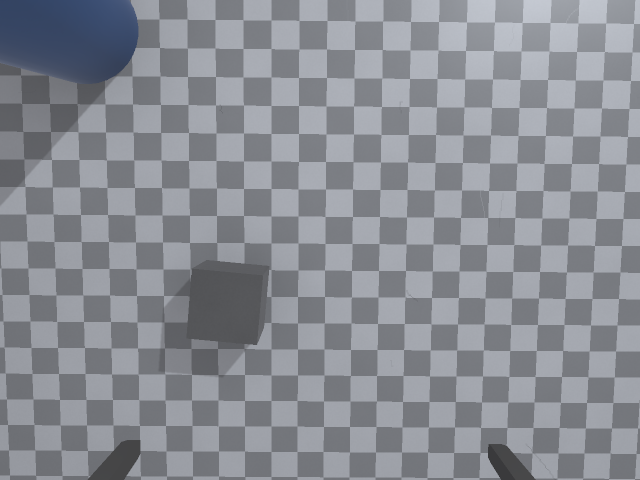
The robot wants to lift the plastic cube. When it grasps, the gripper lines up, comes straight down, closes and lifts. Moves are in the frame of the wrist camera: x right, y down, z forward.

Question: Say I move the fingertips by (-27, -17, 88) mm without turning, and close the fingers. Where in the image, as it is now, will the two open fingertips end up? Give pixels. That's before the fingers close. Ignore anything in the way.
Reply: (147, 320) and (355, 323)

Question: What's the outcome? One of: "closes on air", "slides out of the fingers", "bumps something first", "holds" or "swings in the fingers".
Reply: holds

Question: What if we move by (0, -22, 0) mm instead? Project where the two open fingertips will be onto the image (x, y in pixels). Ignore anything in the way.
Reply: (140, 356) and (488, 360)

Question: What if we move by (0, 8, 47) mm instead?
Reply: (188, 416) and (443, 419)

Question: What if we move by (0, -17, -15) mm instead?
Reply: (116, 394) and (510, 399)
